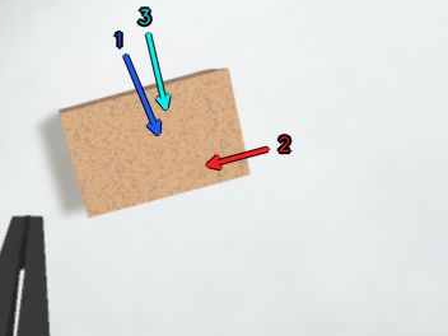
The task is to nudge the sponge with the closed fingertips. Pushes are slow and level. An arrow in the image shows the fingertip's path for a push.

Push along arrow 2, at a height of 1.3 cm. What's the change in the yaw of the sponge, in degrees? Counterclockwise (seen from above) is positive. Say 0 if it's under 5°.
-14
